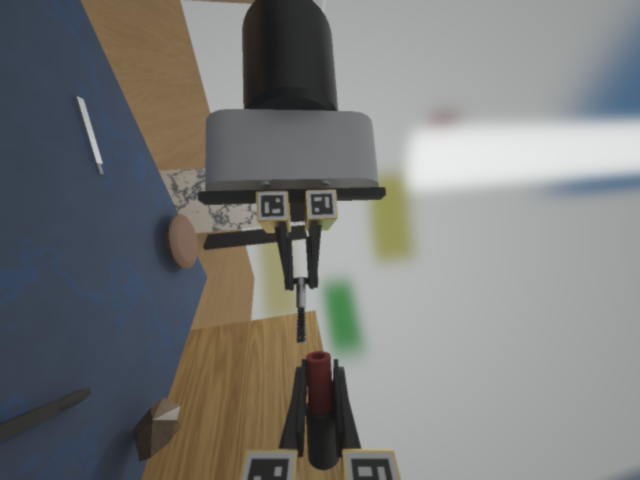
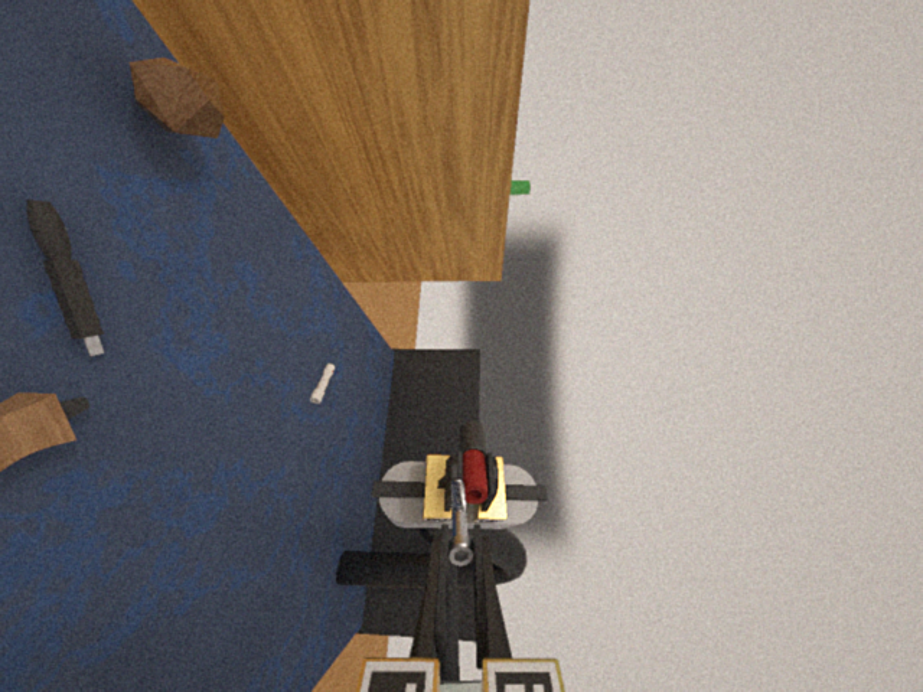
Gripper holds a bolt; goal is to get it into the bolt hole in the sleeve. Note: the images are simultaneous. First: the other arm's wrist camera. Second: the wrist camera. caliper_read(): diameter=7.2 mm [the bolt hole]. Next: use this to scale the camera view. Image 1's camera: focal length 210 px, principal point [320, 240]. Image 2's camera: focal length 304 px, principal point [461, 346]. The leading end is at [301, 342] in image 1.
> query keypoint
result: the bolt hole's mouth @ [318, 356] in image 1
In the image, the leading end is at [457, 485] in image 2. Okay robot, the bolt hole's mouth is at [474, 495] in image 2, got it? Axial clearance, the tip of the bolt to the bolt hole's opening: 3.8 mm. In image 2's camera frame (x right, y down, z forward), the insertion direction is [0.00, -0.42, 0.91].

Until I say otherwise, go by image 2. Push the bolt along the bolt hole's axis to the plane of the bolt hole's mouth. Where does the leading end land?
[457, 478]

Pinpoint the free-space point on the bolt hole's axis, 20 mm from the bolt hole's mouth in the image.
[476, 535]

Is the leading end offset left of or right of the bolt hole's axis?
left

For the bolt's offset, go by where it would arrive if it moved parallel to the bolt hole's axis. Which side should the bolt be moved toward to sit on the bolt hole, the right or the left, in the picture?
right

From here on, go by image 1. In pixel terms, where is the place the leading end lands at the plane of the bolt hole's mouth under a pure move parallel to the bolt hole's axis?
[301, 349]

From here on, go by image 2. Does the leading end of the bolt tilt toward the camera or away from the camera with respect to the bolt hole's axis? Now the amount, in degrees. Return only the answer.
11° away

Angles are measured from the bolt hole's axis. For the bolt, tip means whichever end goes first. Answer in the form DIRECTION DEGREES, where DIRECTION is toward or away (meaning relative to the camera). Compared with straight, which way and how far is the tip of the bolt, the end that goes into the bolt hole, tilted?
away 11

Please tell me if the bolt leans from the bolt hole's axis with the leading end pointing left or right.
left

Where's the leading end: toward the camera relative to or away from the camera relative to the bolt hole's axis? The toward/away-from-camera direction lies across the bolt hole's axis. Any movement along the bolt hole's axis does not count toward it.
toward

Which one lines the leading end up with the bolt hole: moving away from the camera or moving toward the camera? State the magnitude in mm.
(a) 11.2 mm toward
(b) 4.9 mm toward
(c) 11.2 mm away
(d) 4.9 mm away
c

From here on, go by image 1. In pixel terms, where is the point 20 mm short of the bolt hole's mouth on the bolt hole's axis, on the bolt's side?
[315, 315]

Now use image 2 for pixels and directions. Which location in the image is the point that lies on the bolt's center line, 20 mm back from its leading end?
[459, 519]

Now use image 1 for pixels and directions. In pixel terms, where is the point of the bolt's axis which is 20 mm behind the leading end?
[301, 305]

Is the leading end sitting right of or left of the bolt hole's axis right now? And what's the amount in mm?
8.6 mm left

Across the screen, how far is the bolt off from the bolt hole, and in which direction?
8.6 mm to the left

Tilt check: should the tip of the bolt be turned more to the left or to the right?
right

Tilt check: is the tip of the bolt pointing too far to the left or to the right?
left
